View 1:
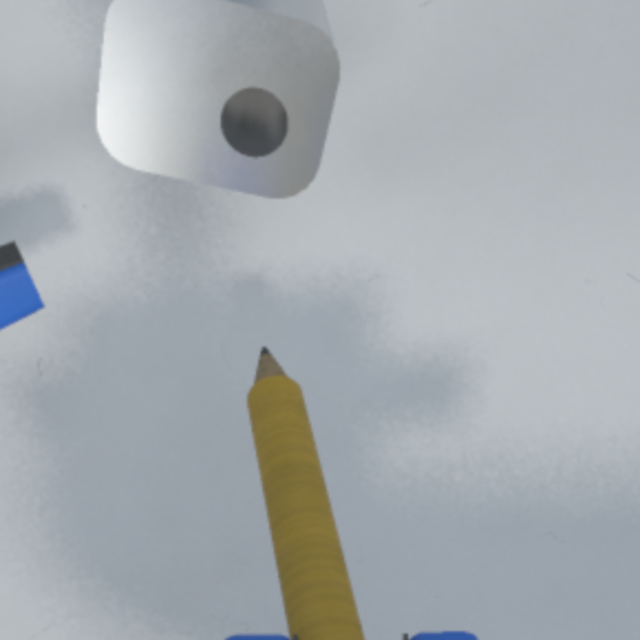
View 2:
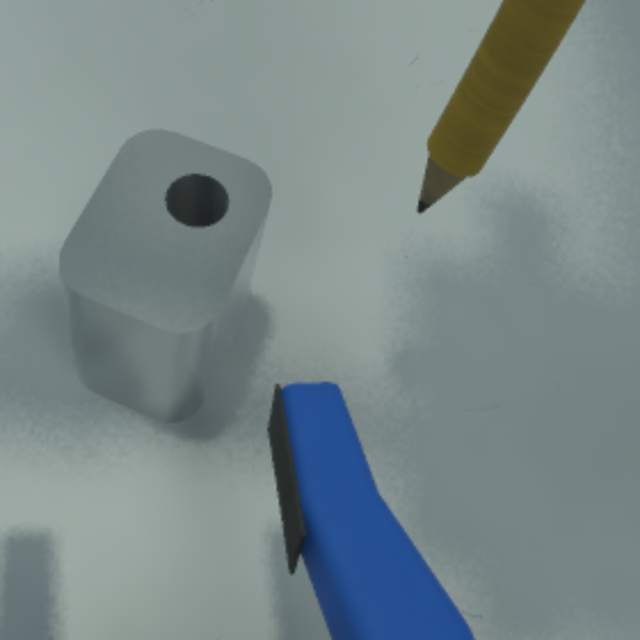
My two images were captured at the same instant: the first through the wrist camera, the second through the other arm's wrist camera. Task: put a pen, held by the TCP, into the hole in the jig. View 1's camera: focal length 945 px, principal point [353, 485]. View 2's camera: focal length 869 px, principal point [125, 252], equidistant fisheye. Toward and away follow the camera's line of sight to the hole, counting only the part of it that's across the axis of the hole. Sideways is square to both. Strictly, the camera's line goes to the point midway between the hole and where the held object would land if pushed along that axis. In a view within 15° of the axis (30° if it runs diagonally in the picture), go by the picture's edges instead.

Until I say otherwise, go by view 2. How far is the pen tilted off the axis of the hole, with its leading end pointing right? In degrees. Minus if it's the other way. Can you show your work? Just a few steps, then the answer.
Leading end at [419, 211]
30 mm back along its center line: [495, 84]
If it were straight, that would be at [474, 95]
The difference has a component of 20.9 px right
At about 6.82 px/mm, that's 20.9 / 6.82 = 3.1 mm
Its tail end leans asin(3.1 / 30) = 6° that way, so its leading end points left
Answer: -6

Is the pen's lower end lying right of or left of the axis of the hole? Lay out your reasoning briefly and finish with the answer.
Leading end at [419, 211], hole at [197, 200]
Gap along the axis ≈ 8.6 mm
Pushed straight in, it lands at [406, 238]
Its miss has a component of 212.0 px right
Scale that way ≈ 5.7 px/mm
Offset = 212.0 / 5.7 = 37.2 mm
Answer: right

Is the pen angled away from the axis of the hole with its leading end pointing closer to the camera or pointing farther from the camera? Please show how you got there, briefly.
Leading end at [419, 211]
30 mm back along its center line: [495, 84]
If it were straight, that would be at [474, 95]
The difference has a component of 19.8 px farther from the camera
At about 4.93 px/mm, that's 19.8 / 4.93 = 4.0 mm
Its tail end leans asin(4.0 / 30) = 8° that way, so its leading end points closer to the camera
Answer: closer
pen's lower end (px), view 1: [264, 348]
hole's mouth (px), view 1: [254, 123]
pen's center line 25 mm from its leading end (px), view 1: [283, 436]
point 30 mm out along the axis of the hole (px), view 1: [253, 184]
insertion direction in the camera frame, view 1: [-0.08, -0.60, 0.80]
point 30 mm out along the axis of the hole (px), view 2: [209, 87]
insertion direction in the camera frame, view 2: [0.01, 0.50, 0.86]
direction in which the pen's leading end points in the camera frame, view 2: [-0.13, 0.57, 0.81]
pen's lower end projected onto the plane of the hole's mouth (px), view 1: [263, 326]
